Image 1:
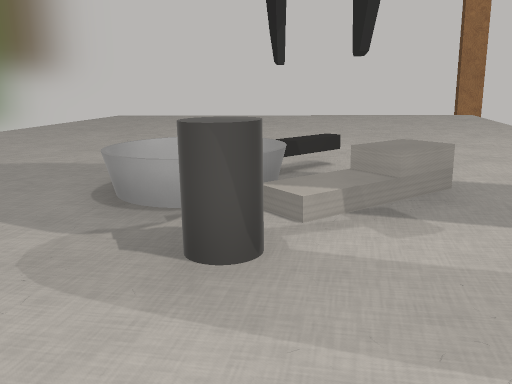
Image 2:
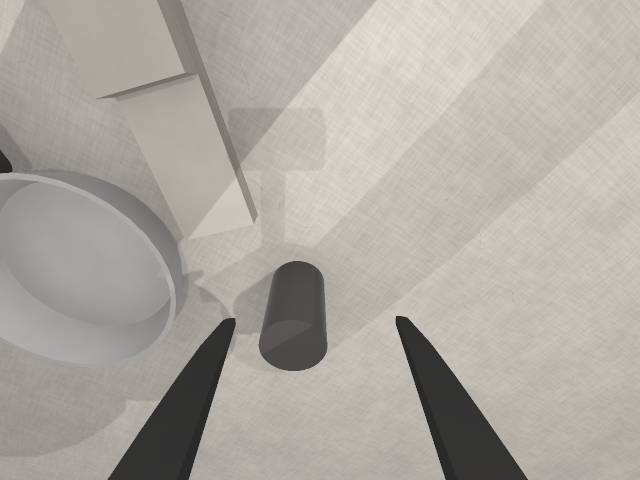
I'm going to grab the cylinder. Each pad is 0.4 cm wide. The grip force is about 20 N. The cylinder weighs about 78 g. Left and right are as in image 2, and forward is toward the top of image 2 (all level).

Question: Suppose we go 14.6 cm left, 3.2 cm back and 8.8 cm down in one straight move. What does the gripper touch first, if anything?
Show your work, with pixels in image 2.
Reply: Path of the gripper's tip: (315, 319) to (120, 276)
Height above the table: 9.3 cm to 0.4 cm
After 15.4 cm, a finger hits the pan at (174, 293).
Answer: The pan
